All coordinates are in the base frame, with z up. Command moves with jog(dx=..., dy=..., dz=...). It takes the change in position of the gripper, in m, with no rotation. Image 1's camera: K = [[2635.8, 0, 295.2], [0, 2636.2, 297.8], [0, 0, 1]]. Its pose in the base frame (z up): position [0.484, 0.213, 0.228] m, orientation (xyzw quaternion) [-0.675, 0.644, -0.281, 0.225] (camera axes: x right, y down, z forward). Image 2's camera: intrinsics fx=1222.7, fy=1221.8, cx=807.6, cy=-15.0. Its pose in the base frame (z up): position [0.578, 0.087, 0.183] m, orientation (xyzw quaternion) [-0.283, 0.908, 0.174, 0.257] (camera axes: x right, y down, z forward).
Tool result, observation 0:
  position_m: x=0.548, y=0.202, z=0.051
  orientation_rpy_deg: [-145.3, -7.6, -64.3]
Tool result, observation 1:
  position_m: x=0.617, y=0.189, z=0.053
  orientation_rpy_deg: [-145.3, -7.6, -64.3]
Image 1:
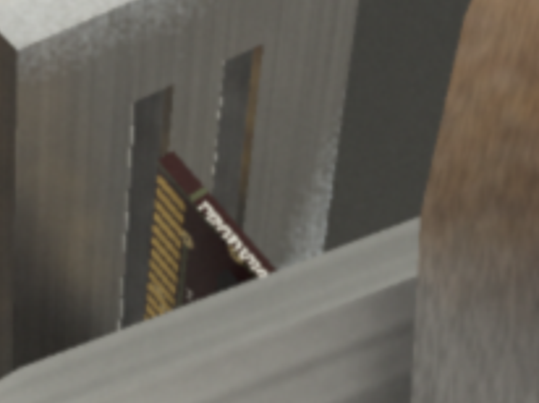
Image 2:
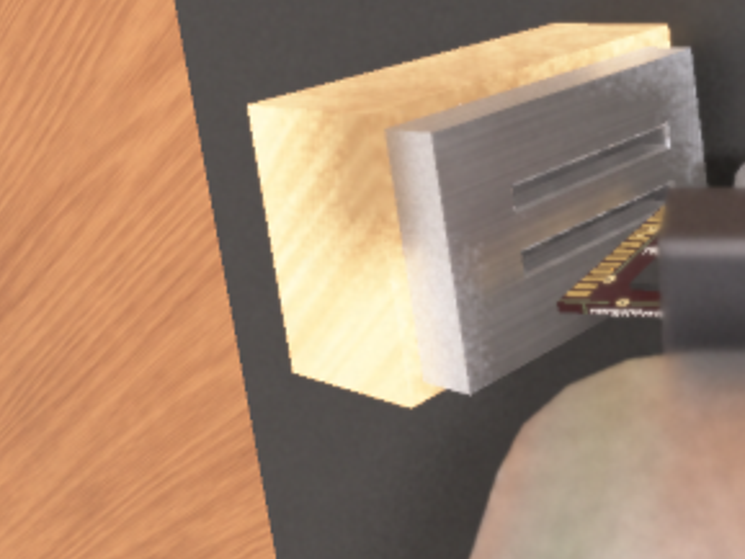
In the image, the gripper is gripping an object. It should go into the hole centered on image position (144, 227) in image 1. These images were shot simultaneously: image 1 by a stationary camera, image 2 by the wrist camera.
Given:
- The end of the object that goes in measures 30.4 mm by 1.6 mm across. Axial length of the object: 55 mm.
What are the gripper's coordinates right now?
x=0.617, y=0.189, z=0.053
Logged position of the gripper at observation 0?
x=0.548, y=0.202, z=0.051
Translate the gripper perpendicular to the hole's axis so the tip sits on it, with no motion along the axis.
jog(dx=0.002, dy=-0.002, dz=-0.003)
